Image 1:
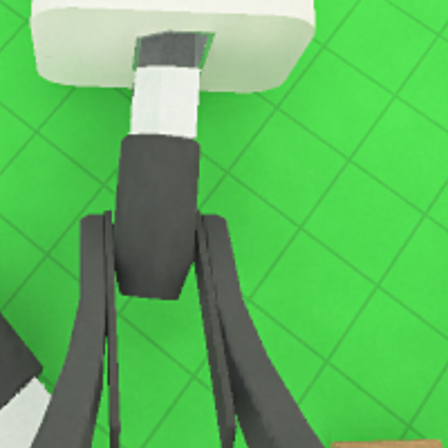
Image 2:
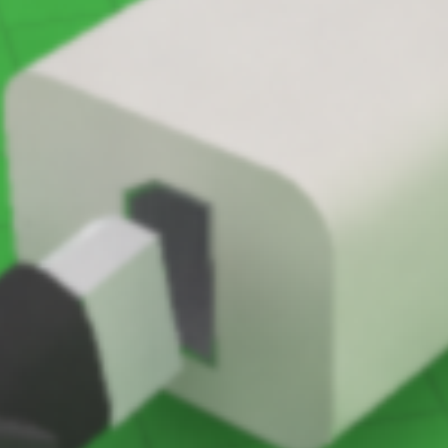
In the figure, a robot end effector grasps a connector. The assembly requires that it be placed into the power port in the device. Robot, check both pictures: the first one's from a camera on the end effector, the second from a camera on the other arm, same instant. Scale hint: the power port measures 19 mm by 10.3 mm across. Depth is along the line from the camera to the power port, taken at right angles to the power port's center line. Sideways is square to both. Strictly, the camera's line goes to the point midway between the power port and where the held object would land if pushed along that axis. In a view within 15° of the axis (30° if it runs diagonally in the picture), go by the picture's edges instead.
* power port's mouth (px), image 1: (170, 55)
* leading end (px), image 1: (164, 78)
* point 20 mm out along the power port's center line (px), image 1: (169, 173)
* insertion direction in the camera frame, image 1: [0.05, -0.93, 0.36]
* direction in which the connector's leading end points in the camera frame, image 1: [0.09, -0.97, 0.21]
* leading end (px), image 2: (138, 284)
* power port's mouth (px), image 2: (169, 267)
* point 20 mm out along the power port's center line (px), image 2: (36, 360)
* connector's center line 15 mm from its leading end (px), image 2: (34, 368)
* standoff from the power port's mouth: 3.9 mm
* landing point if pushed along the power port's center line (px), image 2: (162, 267)
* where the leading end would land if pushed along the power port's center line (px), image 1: (164, 56)
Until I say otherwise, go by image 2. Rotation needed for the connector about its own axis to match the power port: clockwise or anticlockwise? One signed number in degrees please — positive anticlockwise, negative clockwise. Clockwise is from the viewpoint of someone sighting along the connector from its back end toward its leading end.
0.0
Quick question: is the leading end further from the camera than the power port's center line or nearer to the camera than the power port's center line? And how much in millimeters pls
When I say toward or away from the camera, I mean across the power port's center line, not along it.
further, 0.9 mm
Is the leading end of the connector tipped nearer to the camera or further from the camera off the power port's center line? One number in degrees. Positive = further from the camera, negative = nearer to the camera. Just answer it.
-8.1
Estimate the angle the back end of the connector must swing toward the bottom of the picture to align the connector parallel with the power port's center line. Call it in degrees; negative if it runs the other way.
-3.8
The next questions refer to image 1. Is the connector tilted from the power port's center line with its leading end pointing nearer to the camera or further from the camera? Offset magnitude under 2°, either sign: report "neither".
nearer
